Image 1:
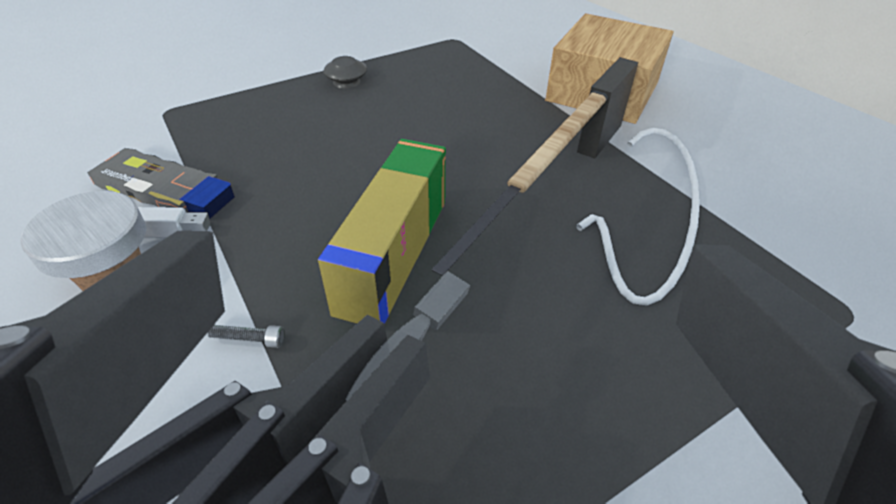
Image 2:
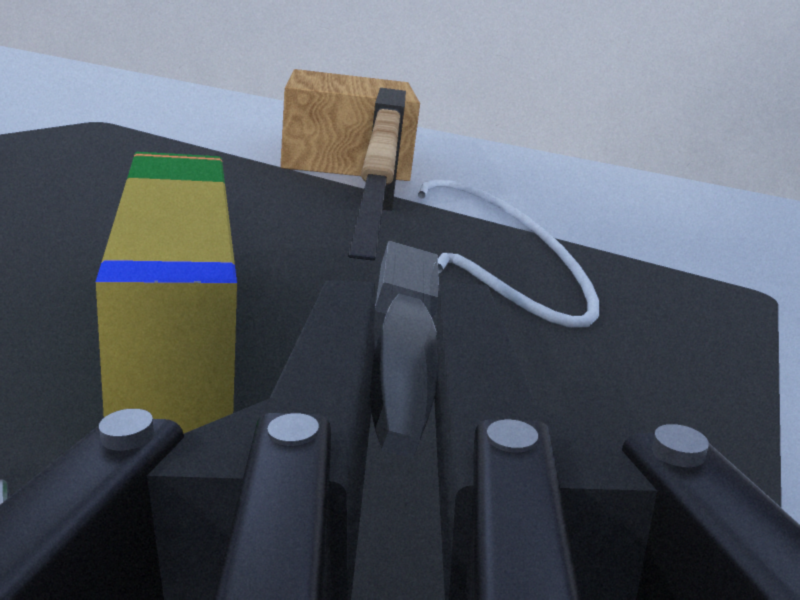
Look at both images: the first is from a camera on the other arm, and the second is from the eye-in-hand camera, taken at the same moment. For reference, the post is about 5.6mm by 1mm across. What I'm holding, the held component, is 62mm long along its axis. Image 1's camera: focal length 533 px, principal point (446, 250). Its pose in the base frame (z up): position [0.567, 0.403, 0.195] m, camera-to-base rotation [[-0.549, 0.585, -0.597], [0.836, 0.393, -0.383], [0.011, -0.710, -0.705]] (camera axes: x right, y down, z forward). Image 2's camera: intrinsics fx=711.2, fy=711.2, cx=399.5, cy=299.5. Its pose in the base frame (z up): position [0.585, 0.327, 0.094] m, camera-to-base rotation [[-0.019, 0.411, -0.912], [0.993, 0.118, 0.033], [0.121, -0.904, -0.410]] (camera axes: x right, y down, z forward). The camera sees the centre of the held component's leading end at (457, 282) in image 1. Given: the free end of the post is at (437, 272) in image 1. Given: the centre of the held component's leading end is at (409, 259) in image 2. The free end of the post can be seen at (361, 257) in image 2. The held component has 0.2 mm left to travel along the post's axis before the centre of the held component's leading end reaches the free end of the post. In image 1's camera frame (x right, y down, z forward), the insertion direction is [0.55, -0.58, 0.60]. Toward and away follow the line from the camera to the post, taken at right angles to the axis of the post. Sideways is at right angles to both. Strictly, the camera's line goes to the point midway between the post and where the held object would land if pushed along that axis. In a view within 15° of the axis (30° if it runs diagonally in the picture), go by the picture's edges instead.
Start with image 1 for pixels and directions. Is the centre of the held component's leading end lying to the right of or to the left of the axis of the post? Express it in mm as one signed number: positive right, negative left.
8.3
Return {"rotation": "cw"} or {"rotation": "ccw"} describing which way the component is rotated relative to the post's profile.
{"rotation": "cw"}
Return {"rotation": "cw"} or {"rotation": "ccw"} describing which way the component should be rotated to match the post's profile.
{"rotation": "ccw"}
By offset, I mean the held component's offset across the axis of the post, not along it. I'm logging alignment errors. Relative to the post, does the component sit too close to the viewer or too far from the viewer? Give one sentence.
It sits too close to the viewer.
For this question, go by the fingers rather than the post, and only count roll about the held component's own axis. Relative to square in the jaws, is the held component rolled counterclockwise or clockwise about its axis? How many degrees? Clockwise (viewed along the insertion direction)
15 deg clockwise
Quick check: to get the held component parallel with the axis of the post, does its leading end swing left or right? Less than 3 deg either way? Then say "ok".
ok
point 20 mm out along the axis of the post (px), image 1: (406, 305)
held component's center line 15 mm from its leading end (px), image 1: (435, 307)
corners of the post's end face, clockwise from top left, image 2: (348, 253), (375, 256), (374, 261), (348, 258)
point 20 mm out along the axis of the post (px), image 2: (354, 297)
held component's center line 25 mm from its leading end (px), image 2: (406, 313)
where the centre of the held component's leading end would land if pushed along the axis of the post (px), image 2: (409, 259)
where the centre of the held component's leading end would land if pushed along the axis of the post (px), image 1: (458, 281)
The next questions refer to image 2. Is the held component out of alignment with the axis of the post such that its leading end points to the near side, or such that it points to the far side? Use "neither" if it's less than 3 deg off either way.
neither
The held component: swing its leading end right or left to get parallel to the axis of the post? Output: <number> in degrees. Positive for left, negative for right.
1
